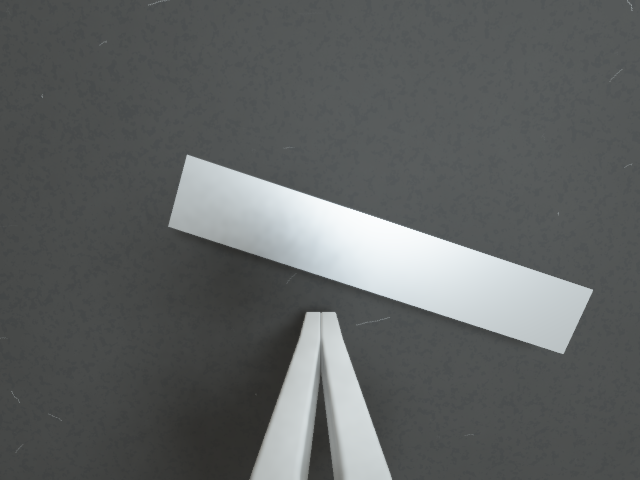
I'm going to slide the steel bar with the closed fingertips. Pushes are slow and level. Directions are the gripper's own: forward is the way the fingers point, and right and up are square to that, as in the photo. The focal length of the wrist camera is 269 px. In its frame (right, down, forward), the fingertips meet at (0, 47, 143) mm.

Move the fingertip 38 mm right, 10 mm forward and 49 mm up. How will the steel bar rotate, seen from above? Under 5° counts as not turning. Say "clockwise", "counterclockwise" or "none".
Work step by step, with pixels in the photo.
The push goes from (320, 329) to (396, 236).
In the photo, it goes mostly up.
The center of mass is at (379, 255).
The push's line passes through the center of mass.
Pushing up, through the center of mass, slides it with almost no turn.
Answer: none

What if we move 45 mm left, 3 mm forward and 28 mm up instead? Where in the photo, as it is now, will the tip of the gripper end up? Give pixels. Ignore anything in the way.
(233, 279)
